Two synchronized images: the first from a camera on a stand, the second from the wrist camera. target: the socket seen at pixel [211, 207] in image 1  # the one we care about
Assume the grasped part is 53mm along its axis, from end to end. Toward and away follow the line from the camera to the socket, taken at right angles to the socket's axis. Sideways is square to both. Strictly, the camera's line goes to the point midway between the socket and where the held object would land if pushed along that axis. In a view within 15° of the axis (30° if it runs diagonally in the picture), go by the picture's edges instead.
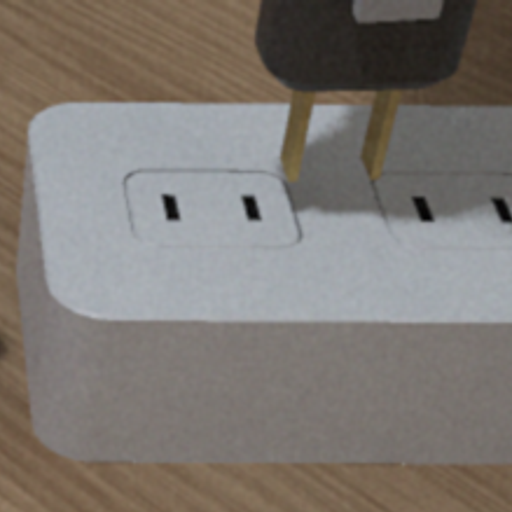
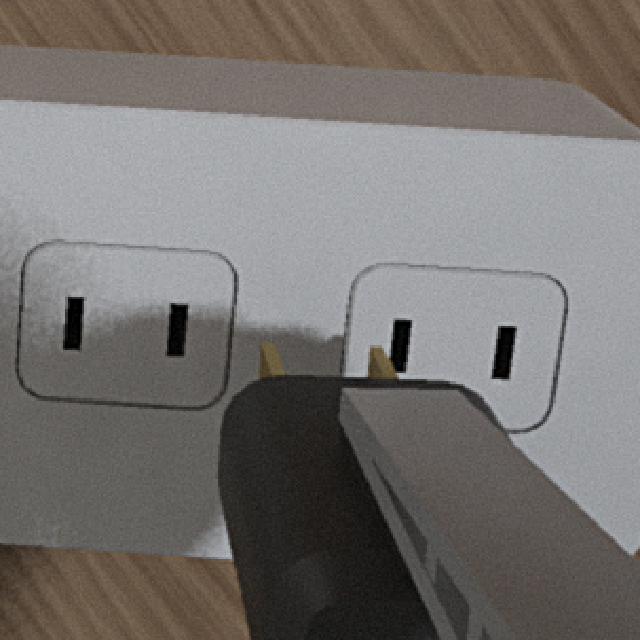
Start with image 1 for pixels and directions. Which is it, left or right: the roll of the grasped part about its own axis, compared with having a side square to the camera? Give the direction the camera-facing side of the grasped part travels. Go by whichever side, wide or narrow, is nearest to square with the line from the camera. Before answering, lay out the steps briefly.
Across its leading end, its midline runs from [283, 171] to [374, 169]
Square to the camera, that would run from [282, 163] to [375, 178]
So it's rolled about 19° right
Answer: right
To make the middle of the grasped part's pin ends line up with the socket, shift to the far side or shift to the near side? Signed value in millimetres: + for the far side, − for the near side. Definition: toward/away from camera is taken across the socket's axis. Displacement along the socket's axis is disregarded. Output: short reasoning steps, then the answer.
Image 1: leading end at [328, 170], socket at [211, 207]
Image 2: leading end at [319, 368], socket at [452, 349]
Let g be the gap along the axis, d the offset away from image 1's camera, and s the offset to the right in image 1
s ≈ 16.5 mm
In image 1 it looks 8.1 mm out along the axis: 0.83 g + 0.55 d - 0.02 s = 8.1
In image 2 it looks -14.4 mm across the axis (right is positive): -0.78 d - 0.62 s = -14.4
Solving: g = 6.6 mm, d = 5.3 mm
Answer: -5.3
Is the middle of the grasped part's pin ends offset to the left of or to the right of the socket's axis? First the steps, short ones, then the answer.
Leading end at [328, 170], socket at [211, 207]
Gap along the axis ≈ 6.6 mm
Pushed straight in, it lands at [319, 206]
Its miss has a component of 106.2 px right
Scale that way ≈ 6.45 px/mm
Offset = 106.2 / 6.45 = 16.5 mm
Answer: right
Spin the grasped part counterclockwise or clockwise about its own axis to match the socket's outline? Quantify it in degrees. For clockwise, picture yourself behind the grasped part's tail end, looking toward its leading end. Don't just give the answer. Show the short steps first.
Across its leading end, its midline runs from [283, 171] to [374, 169]
Matched to the socket, that would run from [283, 171] to [374, 170]
So it's rolled about 2° counterclockwise
Answer: clockwise, 2°
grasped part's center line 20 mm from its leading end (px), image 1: [355, 52]
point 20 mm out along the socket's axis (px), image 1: [232, 94]
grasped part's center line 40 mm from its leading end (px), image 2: [404, 573]
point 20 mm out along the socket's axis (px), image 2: [501, 432]
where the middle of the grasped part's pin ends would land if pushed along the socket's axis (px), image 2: [309, 343]
